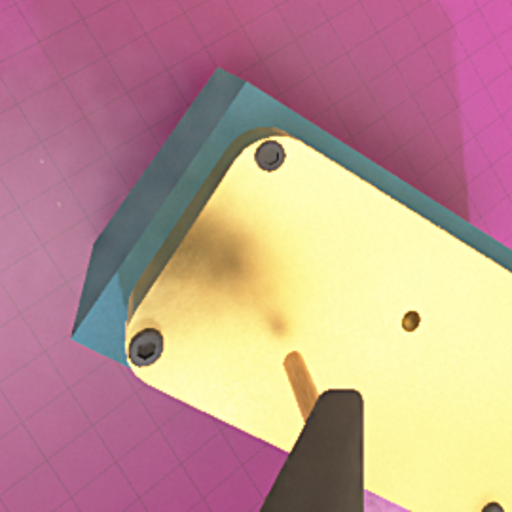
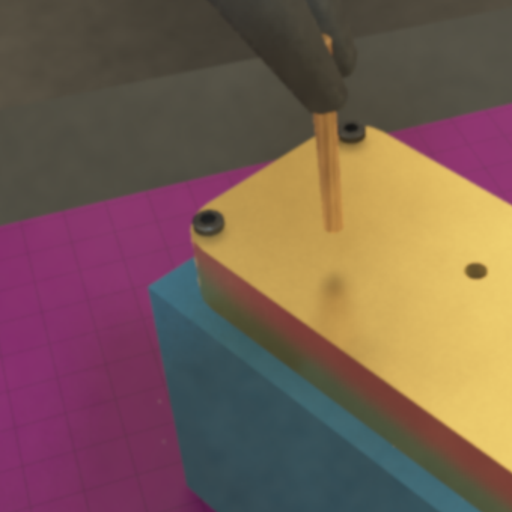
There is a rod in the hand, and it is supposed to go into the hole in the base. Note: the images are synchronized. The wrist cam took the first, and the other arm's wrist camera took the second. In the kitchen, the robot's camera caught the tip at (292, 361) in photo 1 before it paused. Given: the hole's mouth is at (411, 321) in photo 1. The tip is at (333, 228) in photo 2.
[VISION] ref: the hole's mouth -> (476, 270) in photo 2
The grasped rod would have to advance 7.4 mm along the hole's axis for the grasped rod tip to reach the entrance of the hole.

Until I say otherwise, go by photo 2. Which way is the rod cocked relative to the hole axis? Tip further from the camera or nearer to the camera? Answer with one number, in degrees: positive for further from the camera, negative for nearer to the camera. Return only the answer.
-3
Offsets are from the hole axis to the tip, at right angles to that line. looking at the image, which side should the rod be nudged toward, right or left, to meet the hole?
right
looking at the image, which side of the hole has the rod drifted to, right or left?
left
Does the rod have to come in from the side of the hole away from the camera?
Yes
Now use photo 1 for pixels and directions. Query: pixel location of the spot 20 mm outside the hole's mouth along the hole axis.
(446, 360)
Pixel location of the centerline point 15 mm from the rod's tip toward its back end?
(306, 394)
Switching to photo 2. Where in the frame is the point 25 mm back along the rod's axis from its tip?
(325, 120)
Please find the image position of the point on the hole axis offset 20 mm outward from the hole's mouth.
(480, 192)
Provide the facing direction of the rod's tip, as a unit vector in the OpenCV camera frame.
[0.03, 0.77, 0.63]
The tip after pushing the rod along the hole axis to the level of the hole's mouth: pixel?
(335, 256)
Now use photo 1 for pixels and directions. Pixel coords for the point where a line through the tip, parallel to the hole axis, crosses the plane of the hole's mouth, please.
(285, 345)
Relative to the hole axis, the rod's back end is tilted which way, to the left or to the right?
left
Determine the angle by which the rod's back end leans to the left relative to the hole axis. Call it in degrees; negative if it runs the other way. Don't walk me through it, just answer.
2
